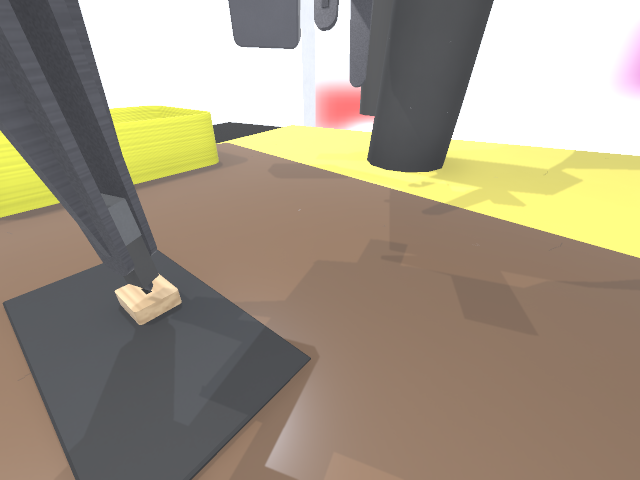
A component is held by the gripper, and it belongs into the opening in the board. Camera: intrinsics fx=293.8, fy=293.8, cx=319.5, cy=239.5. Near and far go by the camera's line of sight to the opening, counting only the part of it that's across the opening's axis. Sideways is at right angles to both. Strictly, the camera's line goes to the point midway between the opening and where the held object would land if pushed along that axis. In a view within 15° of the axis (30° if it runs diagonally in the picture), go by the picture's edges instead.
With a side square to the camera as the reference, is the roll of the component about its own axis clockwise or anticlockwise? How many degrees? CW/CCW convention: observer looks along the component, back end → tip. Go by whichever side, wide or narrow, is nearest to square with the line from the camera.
Unclear from this view: somewhere between 21° anticlockwise and 54° anticlockwise. A closer look or another angle would help.
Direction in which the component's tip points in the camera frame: [0.00, 0.80, 0.61]
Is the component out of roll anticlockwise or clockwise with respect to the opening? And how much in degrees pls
Can't tell exactly from this view: probably between 8° clockwise and 25° anticlockwise. I'd look again from closer, or from another side.
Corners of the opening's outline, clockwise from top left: [140, 289], [146, 286], [152, 291], [146, 294]
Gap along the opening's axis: 2.5 mm
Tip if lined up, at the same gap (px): [144, 284]
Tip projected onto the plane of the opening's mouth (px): [150, 294]
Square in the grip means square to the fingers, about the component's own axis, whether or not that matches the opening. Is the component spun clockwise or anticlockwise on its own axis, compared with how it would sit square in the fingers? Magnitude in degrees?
Hard to tell from this view: somewhere between 22° clockwise and 10° anticlockwise. A closer look or another angle would help.
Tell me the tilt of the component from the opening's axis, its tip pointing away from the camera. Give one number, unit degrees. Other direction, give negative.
6
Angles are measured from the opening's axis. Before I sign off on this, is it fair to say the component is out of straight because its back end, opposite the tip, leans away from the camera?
No
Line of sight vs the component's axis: 51°
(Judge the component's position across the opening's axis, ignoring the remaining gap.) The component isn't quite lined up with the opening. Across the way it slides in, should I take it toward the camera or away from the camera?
away
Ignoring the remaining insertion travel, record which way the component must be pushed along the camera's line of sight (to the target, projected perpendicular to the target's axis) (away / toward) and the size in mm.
Away, 3.5 mm
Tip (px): [148, 289]
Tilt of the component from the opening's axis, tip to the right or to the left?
Right
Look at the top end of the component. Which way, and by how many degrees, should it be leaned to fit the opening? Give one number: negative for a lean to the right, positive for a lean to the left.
-4°
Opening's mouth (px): [146, 290]
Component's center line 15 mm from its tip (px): [131, 256]
